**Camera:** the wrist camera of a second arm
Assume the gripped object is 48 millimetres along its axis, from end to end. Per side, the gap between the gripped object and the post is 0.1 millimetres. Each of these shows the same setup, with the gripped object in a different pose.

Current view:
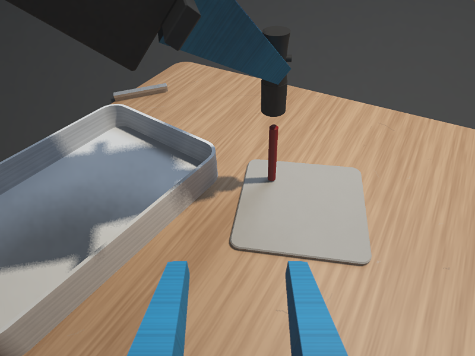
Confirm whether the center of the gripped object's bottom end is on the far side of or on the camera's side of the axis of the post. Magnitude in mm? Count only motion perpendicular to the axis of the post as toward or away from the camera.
far side, 1.1 mm
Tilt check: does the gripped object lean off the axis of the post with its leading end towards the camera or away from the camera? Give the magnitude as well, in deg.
0°
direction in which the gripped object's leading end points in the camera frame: [0.04, 0.73, 0.68]

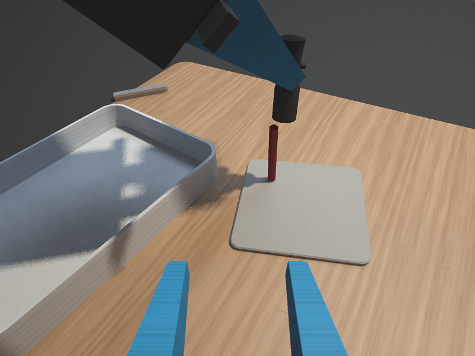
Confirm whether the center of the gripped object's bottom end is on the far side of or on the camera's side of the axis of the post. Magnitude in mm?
far side, 2.2 mm
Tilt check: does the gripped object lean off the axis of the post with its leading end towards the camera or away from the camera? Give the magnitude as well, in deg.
towards, 8°
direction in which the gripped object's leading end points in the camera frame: [-0.02, 0.82, 0.58]

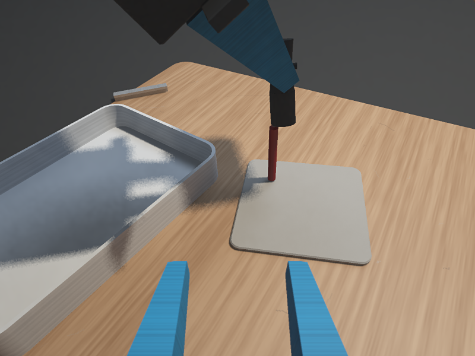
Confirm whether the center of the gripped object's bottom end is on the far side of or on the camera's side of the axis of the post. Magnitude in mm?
camera's side, 4.2 mm
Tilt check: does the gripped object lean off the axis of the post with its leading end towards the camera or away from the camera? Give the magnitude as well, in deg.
towards, 17°
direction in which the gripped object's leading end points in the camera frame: [0.09, 0.90, 0.43]

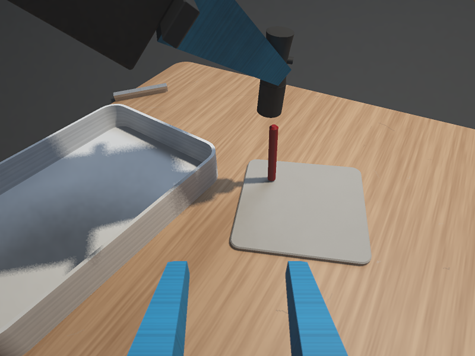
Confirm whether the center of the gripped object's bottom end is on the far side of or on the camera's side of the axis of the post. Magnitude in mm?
camera's side, 1.1 mm
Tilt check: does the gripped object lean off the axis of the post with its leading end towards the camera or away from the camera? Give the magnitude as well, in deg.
0°
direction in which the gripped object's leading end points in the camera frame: [-0.06, 0.72, 0.69]

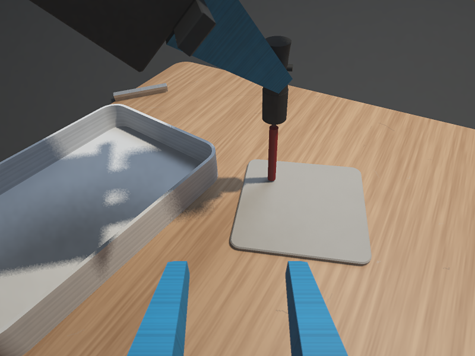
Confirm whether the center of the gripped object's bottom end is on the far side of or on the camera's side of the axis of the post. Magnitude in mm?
0.0 mm
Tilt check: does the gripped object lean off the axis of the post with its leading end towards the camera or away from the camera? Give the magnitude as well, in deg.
0°
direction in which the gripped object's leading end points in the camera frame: [0.04, 0.73, 0.68]

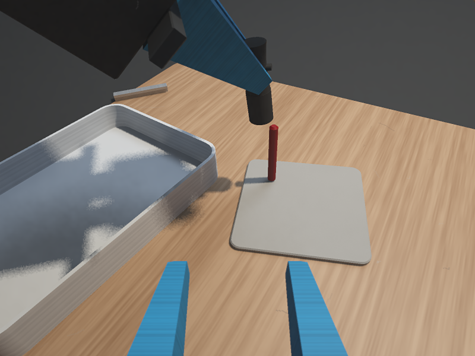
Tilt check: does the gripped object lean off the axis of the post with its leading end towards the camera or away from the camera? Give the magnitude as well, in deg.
towards, 1°
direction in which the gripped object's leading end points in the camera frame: [0.14, 0.74, 0.66]
